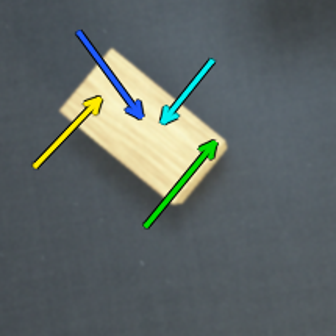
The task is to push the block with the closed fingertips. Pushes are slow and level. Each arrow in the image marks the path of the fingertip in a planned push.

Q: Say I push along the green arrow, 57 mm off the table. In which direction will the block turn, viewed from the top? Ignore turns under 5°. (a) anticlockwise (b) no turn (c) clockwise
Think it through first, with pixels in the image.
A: The push goes from [146, 225] to [213, 143].
In the image, it goes mostly up.
The center of mass is at [148, 130]. Projected to the push's height, it's at [144, 127].
The push's line passes right of the center of mass.
Pushing up, right of the center of mass, turns it counterclockwise.
Answer: a
